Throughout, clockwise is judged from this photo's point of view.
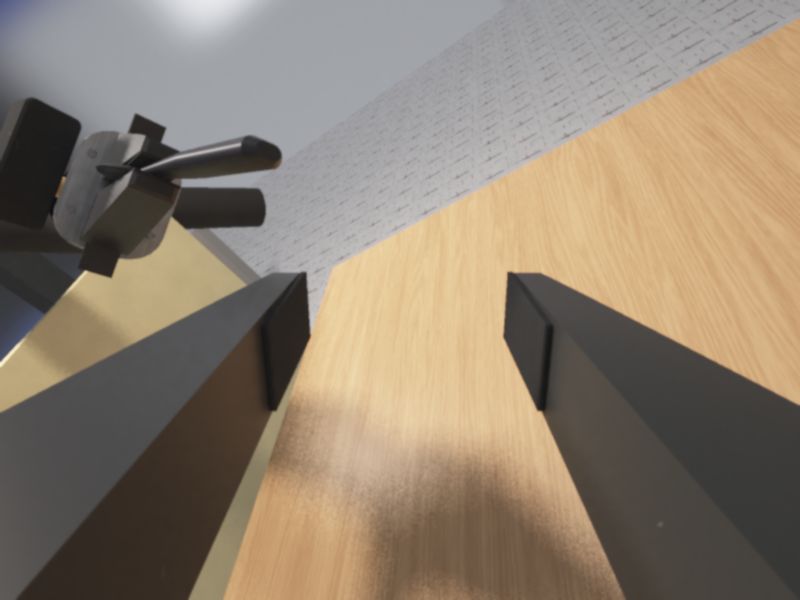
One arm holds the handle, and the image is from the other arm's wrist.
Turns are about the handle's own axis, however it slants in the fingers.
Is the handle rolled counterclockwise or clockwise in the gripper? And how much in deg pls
counterclockwise, 6 degrees

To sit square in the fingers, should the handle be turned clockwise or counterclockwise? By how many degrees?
clockwise, 6 degrees
